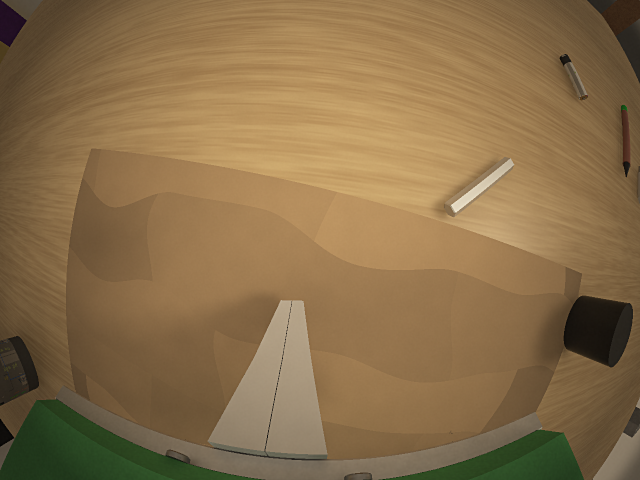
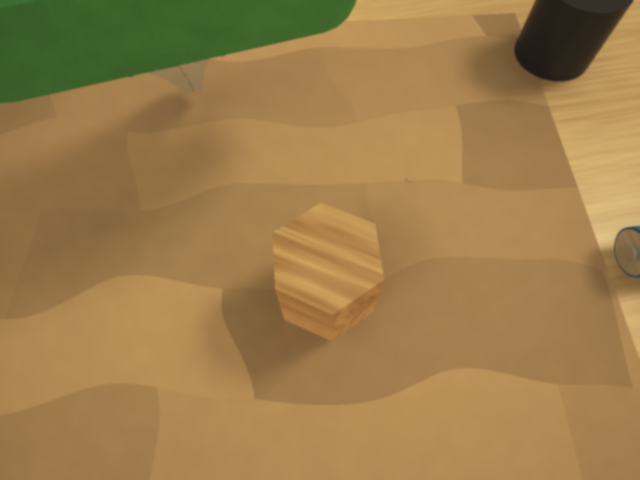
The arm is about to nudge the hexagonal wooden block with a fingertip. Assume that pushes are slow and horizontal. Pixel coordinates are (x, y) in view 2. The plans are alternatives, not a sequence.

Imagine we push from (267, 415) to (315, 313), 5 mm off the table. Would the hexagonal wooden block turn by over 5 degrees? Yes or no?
No

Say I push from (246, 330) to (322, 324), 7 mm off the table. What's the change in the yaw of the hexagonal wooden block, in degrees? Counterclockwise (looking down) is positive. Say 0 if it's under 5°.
27

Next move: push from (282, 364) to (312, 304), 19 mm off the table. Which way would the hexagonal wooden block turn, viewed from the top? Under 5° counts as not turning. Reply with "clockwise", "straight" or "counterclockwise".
straight

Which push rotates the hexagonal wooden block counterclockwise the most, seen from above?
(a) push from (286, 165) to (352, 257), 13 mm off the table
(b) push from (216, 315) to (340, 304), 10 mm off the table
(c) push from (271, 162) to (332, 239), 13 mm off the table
(b)
